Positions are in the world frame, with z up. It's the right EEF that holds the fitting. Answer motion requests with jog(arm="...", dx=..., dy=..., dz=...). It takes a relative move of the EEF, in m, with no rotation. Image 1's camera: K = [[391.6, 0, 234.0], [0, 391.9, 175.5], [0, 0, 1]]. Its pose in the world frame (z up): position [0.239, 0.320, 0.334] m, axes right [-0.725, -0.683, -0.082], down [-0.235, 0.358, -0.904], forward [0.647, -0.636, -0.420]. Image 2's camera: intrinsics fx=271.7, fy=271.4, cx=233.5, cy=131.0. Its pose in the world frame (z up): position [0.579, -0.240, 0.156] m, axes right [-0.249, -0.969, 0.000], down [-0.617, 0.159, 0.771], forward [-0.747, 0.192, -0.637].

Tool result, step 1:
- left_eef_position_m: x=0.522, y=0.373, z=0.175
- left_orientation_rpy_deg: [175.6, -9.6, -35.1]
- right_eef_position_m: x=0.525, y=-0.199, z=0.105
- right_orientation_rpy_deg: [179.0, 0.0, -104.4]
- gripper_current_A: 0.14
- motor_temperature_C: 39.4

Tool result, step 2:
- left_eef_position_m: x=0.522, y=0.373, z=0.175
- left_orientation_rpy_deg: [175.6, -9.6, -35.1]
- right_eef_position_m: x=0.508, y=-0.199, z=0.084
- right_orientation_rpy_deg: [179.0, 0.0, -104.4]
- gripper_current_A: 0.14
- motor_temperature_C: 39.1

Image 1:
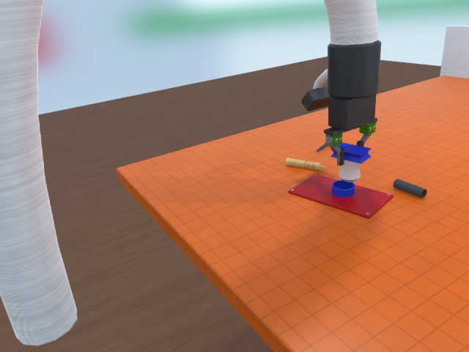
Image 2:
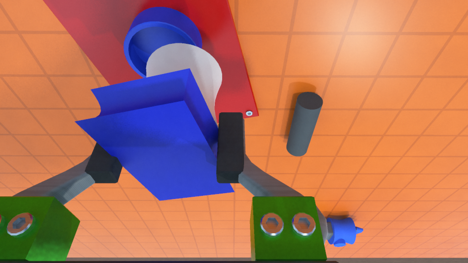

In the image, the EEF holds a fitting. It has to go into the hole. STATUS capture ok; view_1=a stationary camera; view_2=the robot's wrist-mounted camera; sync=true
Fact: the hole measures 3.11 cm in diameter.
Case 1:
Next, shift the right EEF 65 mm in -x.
jog(arm="right", dx=-0.065, dy=0.000, dz=0.000)

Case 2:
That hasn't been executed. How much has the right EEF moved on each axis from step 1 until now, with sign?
x=-0.017, y=0.000, z=-0.021
